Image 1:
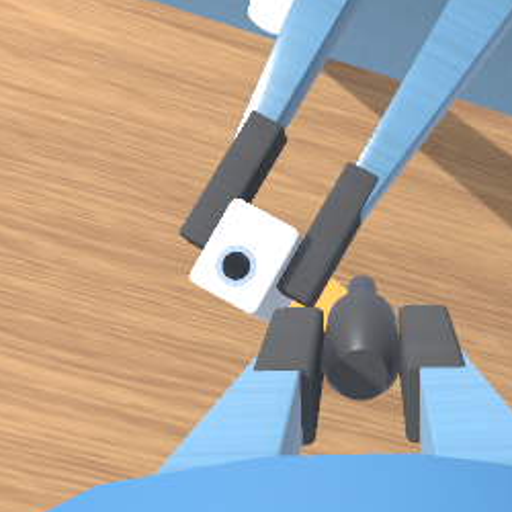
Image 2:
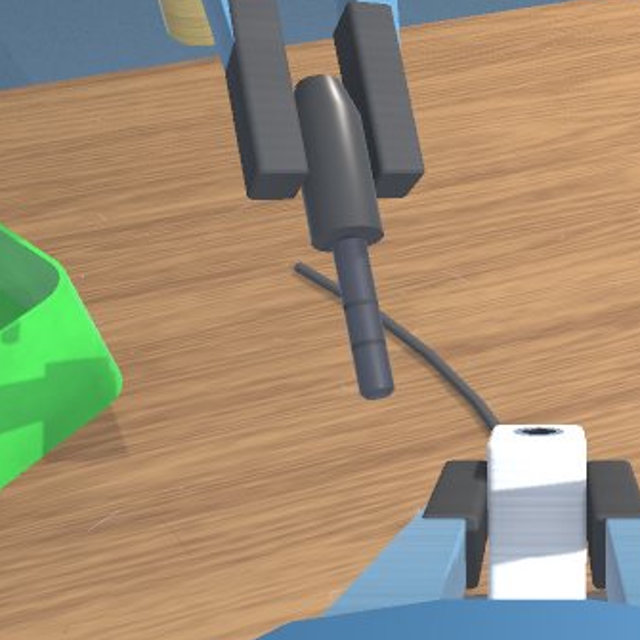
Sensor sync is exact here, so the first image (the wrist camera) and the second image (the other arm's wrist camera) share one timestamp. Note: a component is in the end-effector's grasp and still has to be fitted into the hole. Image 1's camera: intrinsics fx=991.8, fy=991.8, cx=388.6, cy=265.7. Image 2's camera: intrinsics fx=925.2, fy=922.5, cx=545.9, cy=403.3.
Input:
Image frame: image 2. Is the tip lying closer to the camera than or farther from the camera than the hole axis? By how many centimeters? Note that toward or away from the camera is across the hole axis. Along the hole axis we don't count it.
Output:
Closer, 0.61 cm

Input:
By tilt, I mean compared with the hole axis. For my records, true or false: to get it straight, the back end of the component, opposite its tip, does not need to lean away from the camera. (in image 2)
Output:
True

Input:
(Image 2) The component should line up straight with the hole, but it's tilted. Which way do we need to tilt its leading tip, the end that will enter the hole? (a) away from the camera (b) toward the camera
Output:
a

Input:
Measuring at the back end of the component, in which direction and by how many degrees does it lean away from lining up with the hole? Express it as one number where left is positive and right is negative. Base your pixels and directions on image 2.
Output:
+11°
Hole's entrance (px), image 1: [236, 265]
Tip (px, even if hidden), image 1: [362, 288]
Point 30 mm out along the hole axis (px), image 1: [208, 245]
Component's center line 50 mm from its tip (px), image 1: [361, 355]
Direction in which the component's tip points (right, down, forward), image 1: [-0.02, -0.21, 0.98]
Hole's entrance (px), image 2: [538, 431]
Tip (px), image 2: [378, 397]
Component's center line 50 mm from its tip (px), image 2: [328, 138]
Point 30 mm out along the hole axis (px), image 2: [538, 273]
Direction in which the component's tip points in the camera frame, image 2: [0.21, 0.97, -0.13]
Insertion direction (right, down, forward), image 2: [0.00, 0.99, 0.14]
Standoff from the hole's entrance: 0.79 cm
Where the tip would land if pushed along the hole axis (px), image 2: [379, 440]
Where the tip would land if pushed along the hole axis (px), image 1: [364, 292]

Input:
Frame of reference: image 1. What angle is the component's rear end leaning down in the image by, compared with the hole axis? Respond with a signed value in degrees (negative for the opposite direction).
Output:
20
